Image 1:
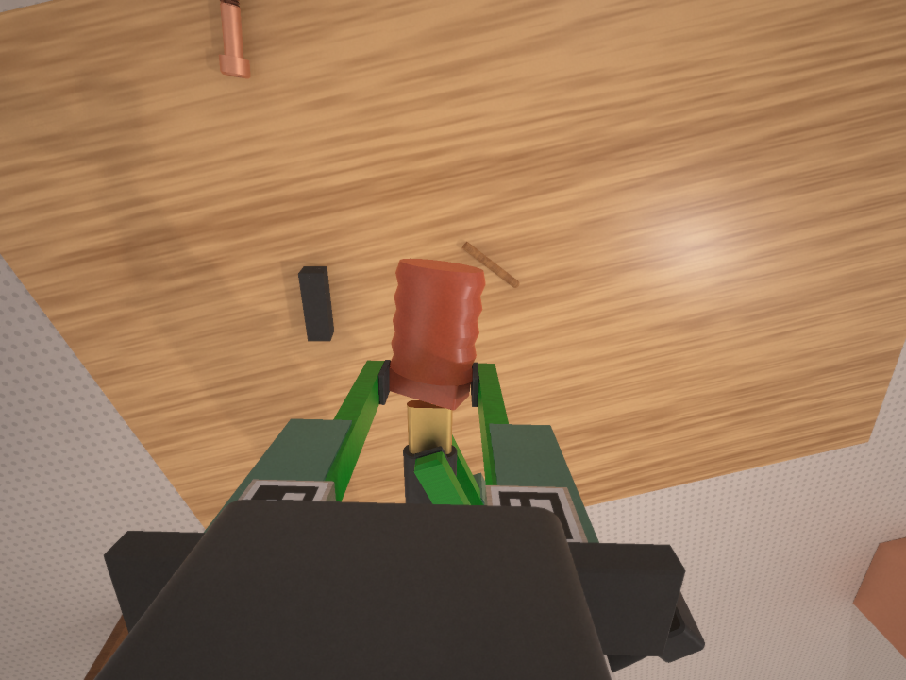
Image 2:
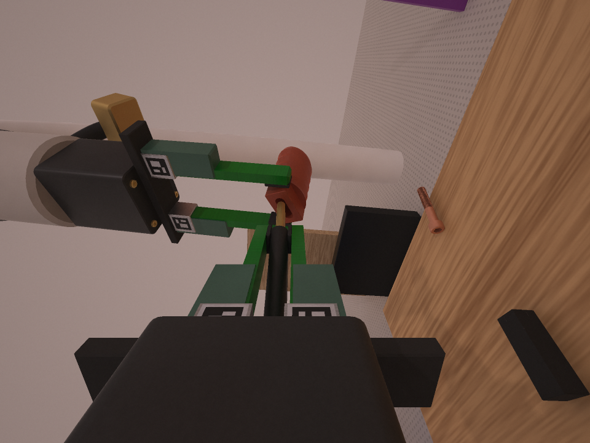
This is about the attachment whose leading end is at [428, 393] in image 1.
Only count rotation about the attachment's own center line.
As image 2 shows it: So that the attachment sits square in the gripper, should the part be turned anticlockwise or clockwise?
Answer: Clockwise
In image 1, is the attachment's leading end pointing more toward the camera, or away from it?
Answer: Away
